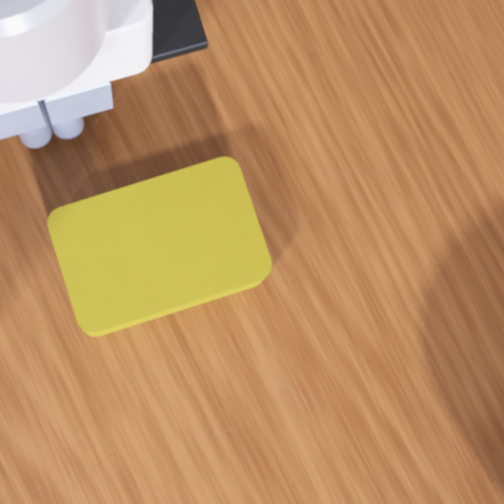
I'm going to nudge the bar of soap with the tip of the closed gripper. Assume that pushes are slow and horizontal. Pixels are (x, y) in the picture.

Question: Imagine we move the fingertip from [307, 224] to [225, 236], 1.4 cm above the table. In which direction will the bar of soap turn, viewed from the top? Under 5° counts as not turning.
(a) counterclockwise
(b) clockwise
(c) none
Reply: c
